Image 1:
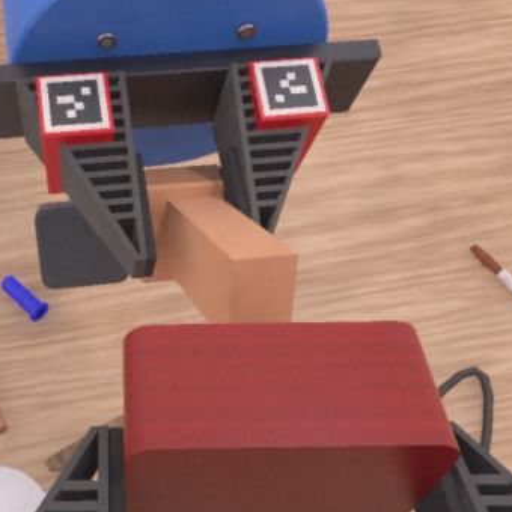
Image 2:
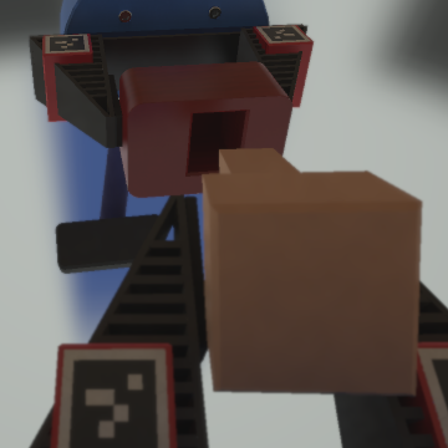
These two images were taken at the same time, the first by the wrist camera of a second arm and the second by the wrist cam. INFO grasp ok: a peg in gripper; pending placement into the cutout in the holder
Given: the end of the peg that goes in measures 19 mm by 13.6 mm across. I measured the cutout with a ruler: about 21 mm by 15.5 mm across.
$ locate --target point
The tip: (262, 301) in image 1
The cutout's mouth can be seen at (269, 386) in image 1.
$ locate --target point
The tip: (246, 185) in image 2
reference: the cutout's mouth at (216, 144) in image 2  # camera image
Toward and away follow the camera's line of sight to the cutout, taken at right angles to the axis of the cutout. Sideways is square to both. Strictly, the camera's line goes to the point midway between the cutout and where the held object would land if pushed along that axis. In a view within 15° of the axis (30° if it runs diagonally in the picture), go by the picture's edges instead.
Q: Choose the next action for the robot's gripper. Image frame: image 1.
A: Tilt the peg's back end 18 deg right and 22 deg toward the camera, pivoting on its tip. Roll it 2 deg clockwise, as seen from its back end. Move the peg 2 mm left and 2 mm toward the camera. Then slide it straight in.

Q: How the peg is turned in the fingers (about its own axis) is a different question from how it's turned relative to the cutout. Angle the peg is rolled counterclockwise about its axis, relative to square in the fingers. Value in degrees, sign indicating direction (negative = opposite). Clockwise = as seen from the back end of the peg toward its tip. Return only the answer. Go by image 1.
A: 2
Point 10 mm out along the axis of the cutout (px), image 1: (261, 342)
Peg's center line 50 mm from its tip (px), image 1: (188, 230)
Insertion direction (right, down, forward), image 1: [0.01, 0.80, -0.60]
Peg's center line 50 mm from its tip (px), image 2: (285, 253)
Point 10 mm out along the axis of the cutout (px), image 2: (226, 164)
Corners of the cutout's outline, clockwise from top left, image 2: (193, 115), (247, 111), (238, 170), (188, 174)
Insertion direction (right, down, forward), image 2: [-0.12, -0.55, 0.83]
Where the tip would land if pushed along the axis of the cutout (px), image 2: (223, 139)
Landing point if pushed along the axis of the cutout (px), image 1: (278, 390)
